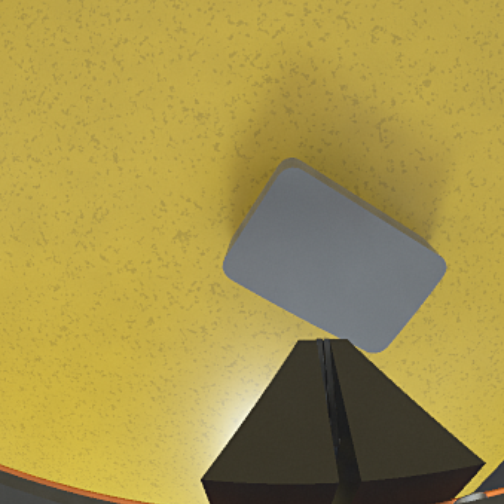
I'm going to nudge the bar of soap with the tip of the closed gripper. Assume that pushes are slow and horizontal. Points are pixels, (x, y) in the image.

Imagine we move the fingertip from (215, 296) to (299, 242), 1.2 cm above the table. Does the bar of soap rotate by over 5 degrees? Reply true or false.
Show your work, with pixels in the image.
In the image, it goes mostly right.
The center of mass is at (335, 259).
The push's line passes above the center of mass.
Pushing right, above the center of mass, turns it clockwise.
Answer: true
